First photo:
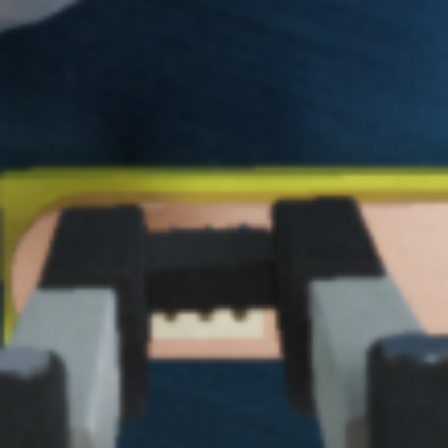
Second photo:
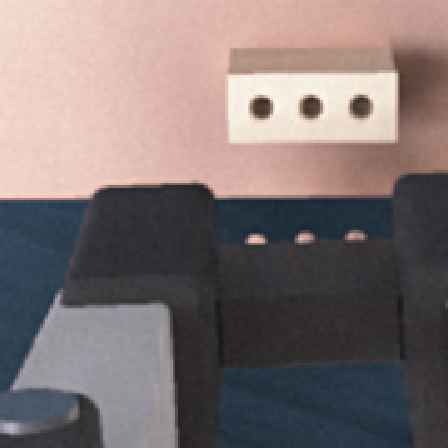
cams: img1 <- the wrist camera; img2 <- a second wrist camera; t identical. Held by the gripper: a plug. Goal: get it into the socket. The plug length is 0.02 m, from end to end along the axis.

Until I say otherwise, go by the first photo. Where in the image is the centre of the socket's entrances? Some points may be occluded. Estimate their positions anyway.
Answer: (204, 314)
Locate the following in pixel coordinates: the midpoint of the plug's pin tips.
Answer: (208, 230)
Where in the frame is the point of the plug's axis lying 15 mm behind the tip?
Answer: (210, 273)
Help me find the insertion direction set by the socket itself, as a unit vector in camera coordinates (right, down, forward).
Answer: [0.04, -0.11, 0.99]
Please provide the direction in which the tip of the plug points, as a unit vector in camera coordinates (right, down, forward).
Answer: [0.04, -0.11, 0.99]
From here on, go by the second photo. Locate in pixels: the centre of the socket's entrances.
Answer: (312, 107)
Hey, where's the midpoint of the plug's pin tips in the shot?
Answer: (306, 243)
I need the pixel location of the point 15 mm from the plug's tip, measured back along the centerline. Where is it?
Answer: (309, 308)
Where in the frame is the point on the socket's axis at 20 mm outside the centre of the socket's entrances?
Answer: (317, 178)
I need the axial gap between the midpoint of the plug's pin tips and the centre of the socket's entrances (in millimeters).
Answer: 1.5 mm
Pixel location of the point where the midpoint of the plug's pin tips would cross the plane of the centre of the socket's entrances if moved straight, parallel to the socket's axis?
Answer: (305, 237)
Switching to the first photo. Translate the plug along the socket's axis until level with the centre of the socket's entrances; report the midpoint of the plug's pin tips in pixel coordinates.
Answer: (208, 226)
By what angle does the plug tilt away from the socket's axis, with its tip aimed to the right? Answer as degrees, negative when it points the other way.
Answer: 0.0
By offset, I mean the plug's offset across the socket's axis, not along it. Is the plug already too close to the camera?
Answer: Yes
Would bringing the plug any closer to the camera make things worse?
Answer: Yes
